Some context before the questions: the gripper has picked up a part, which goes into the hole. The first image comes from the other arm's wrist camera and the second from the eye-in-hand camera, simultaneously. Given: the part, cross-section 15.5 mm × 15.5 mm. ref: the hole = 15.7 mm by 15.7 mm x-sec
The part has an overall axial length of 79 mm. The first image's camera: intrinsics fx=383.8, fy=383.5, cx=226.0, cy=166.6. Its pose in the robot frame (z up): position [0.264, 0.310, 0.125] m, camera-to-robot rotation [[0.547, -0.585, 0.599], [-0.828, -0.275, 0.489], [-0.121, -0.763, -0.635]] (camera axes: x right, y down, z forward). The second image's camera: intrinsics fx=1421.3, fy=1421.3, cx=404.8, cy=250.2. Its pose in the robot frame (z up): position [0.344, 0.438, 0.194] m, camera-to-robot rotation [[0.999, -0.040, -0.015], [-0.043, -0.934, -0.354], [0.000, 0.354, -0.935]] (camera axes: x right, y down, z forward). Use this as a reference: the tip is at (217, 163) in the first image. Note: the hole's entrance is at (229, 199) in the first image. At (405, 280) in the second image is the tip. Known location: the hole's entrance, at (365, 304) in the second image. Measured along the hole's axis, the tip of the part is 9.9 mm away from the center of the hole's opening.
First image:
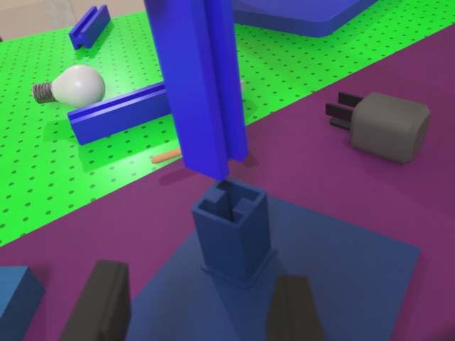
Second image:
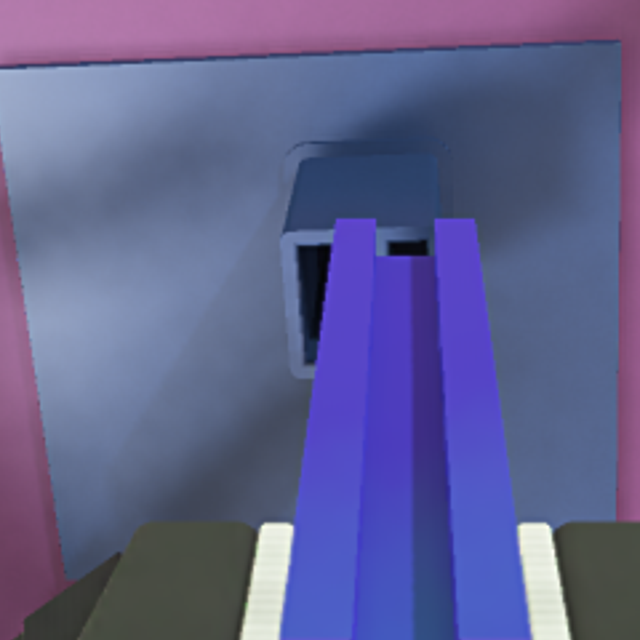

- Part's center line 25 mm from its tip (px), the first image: (205, 98)
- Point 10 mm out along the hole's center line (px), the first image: (225, 177)
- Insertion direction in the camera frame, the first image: [0.12, 0.76, 0.63]
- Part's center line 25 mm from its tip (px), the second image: (405, 376)
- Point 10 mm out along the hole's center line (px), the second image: (362, 337)
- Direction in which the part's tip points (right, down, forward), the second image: [0.00, -0.35, 0.94]
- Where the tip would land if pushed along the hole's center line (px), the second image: (405, 249)
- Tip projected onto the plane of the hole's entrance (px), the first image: (220, 184)
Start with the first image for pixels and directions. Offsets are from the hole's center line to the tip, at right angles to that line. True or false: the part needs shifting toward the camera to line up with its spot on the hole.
True
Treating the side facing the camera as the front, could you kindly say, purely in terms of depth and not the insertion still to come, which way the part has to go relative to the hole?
Toward the front
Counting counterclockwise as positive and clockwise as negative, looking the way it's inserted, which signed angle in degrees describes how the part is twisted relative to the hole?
-2°
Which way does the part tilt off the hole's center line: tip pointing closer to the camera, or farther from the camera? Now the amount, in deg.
0°
